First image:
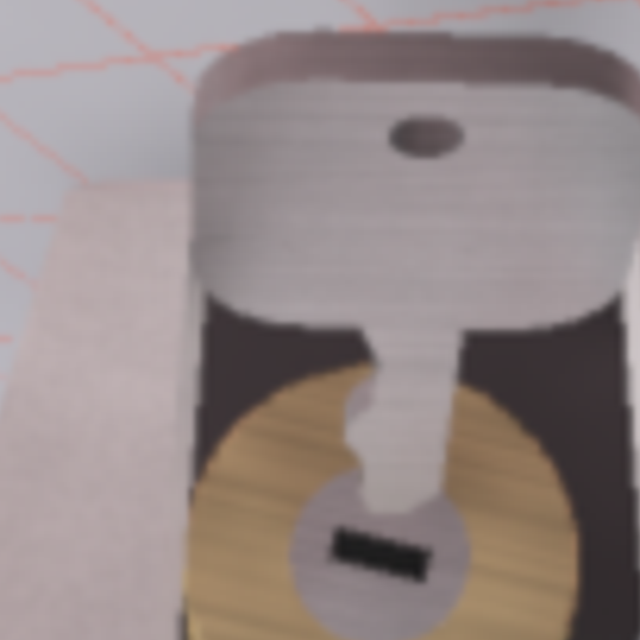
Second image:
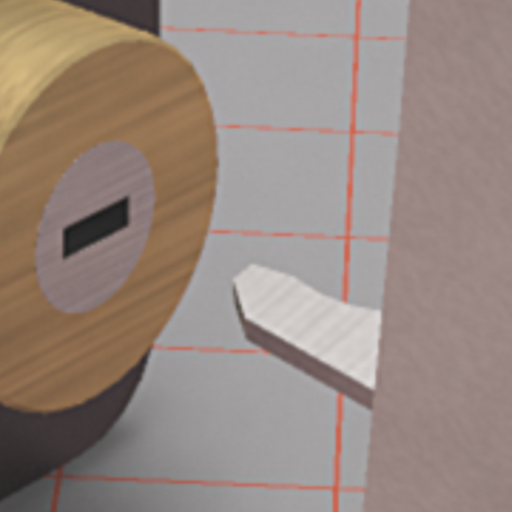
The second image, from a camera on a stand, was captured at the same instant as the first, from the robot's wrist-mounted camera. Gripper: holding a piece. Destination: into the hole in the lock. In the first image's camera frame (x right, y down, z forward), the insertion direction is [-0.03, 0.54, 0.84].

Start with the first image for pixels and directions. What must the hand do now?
Tilt the piece's back end 8° closer to the camera, pivoting on its tip. Turn it 14° clockwise, as seen from its back end. Shift the piece 0.6 mm farther from the camera. Then guide it straight in.
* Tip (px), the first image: [385, 499]
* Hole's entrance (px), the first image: [380, 554]
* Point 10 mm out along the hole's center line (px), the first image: [382, 508]
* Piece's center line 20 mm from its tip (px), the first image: [401, 347]
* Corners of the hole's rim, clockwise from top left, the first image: [335, 525], [432, 549], [424, 584], [326, 559]
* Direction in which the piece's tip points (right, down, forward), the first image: [-0.06, 0.65, 0.76]
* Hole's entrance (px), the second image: [95, 227]
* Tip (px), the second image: [243, 283]
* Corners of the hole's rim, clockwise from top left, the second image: [62, 228], [128, 194], [128, 226], [62, 260]
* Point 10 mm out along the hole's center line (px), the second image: [205, 271]
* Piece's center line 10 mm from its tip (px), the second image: [357, 347]
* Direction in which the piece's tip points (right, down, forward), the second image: [-0.79, -0.45, 0.42]
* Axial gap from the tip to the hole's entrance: 13.6 mm
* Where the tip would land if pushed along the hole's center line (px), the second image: [92, 222]
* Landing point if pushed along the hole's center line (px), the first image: [382, 562]
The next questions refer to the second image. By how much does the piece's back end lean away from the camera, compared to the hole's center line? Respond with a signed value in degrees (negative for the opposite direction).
4
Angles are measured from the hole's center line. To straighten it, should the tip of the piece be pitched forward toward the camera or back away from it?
The tip should be pitched back away from the camera.
